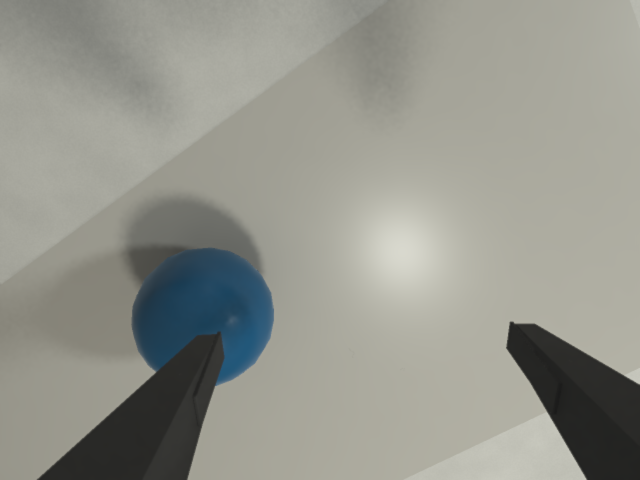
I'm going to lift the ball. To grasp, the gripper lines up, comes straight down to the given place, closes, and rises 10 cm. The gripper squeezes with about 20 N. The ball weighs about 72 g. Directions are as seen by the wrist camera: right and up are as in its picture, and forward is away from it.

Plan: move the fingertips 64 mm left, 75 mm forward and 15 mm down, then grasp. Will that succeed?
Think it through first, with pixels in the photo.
Open fingertips: (116, 337) and (287, 331)
Their height above the table: 37 mm
Way in: clear.
The fingers overlap it by 24 mm from their tips.
Width at the pads: 58 mm
Once gripped, the pads press on it about 10° from head-on.
Weight: about 72 g
Center of mass: (205, 315), 6 mm horizontally from the middle of where it's gripped
The pads can hold that.
Answer: Yes.
